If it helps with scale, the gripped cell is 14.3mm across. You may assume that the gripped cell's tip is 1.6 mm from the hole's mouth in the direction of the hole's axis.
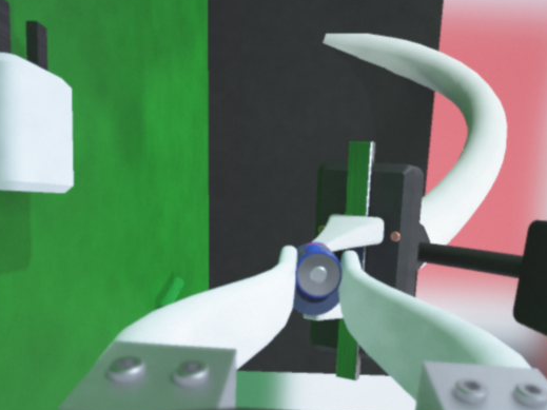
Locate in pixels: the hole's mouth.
(314, 285)

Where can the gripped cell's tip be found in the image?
(315, 259)

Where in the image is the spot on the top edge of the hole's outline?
(314, 267)

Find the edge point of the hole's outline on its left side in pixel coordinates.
(295, 285)

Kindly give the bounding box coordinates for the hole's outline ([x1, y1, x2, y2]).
[295, 267, 332, 303]

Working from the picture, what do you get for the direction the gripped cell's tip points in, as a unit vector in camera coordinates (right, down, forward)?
[-0.04, -0.11, 0.99]

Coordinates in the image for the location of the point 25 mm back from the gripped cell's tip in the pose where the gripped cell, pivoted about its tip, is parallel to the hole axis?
(316, 266)

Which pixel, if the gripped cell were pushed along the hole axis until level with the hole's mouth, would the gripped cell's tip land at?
(315, 259)

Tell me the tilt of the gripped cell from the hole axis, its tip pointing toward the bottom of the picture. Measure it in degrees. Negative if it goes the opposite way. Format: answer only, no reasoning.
0

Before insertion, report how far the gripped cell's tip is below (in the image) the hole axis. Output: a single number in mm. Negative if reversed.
-10.9

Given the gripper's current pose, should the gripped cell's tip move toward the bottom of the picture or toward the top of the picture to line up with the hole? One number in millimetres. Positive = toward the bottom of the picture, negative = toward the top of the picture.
10.9

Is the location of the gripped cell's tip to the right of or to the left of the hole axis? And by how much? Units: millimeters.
right, 0.6 mm
